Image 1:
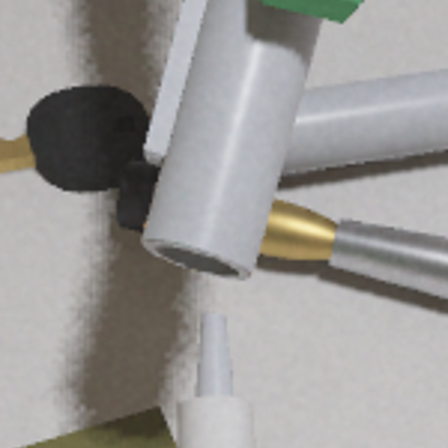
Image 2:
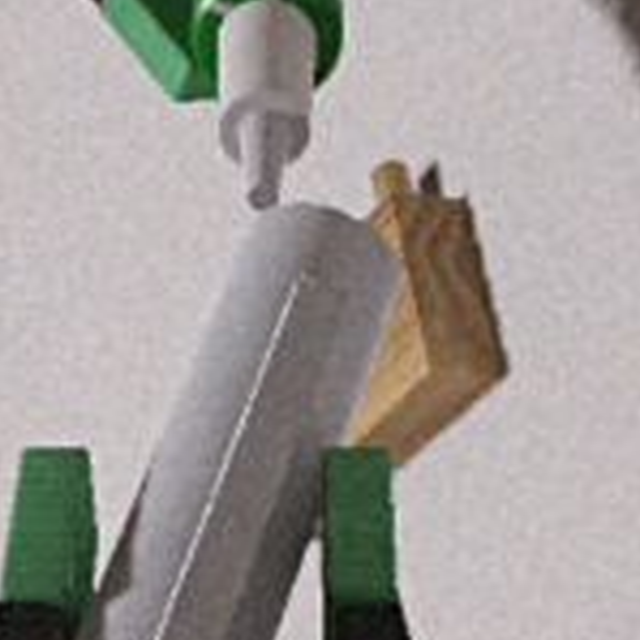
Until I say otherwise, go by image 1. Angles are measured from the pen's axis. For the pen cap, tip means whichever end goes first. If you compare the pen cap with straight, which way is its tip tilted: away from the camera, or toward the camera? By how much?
Away from the camera, 11 degrees

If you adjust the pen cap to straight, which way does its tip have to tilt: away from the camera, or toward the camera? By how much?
Toward the camera, 11 degrees

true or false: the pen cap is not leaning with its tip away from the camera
false

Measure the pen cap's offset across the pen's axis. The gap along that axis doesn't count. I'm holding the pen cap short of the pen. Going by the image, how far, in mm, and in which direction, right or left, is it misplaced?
1.8 mm, left

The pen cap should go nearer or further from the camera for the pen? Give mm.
Nearer, 4.8 mm.

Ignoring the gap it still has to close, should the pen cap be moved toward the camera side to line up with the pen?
Yes

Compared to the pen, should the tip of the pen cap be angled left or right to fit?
Right.
